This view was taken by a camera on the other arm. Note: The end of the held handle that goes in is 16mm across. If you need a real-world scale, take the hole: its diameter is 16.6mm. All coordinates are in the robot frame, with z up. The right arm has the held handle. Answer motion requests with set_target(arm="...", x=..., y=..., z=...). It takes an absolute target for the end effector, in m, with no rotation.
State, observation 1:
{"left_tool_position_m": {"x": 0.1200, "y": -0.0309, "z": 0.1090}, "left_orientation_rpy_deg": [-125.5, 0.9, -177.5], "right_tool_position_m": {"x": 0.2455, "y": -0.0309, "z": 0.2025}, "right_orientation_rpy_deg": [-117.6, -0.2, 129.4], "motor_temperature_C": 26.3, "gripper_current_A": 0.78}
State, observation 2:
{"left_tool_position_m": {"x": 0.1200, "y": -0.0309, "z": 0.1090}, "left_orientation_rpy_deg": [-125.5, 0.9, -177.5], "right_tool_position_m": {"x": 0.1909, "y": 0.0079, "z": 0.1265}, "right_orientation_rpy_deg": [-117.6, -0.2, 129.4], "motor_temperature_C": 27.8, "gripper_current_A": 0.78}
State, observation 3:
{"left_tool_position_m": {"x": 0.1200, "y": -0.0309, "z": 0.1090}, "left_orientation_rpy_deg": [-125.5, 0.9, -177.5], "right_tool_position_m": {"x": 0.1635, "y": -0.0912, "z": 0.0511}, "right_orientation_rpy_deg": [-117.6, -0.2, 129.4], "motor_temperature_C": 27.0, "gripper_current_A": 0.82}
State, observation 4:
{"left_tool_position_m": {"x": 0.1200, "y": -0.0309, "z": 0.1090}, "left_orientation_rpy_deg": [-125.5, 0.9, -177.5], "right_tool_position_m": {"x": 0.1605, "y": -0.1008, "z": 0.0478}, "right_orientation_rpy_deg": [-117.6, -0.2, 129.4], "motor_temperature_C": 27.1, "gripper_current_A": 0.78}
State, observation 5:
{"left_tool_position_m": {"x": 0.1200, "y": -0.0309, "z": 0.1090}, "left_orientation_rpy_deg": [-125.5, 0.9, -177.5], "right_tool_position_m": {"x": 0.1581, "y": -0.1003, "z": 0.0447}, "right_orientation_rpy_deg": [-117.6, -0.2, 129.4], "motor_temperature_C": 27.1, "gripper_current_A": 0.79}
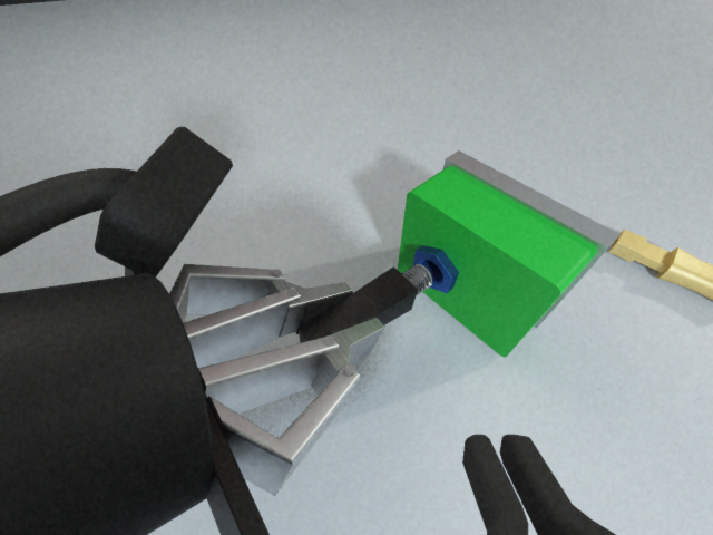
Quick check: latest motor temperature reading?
27.1 C

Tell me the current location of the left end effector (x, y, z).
{"x": 0.1200, "y": -0.0309, "z": 0.1090}

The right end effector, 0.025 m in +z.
set_target(arm="right", x=0.1581, y=-0.1003, z=0.0697)
